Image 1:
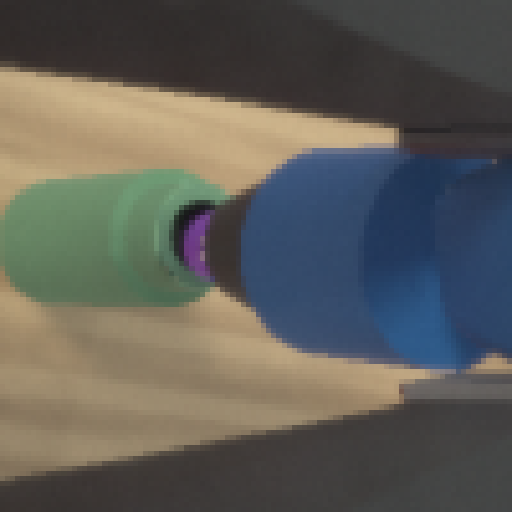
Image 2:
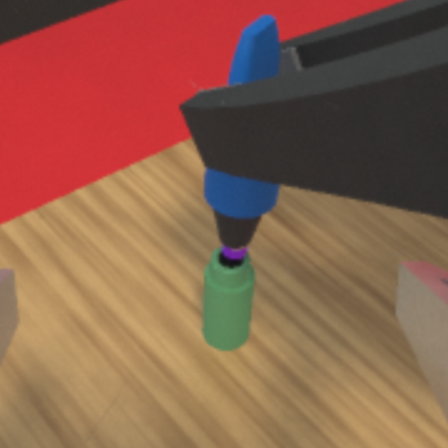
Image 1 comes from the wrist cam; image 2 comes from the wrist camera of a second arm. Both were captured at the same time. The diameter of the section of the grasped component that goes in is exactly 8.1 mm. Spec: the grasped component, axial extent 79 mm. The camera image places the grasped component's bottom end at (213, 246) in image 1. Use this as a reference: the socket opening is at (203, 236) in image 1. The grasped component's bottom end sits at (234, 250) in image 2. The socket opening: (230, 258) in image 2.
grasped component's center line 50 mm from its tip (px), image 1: (484, 259)
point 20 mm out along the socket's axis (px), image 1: (296, 231)
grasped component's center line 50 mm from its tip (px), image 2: (248, 120)
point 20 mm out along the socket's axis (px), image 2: (234, 213)
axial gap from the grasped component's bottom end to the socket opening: 3 mm
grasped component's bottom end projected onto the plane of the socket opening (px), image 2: (234, 256)
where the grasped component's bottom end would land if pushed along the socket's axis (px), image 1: (201, 246)

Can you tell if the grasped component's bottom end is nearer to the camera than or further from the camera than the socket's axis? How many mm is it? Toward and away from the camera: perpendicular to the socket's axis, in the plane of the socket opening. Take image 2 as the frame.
further, 1 mm

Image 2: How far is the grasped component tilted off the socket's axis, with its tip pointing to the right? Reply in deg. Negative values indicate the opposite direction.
-1.5

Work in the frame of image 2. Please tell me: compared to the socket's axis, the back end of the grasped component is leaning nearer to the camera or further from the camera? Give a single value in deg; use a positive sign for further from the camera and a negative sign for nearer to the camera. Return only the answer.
2.1

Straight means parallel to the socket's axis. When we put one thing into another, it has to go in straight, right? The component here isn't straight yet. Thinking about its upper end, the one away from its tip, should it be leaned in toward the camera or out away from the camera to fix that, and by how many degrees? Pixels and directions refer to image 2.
In toward the camera, 2.1 degrees.
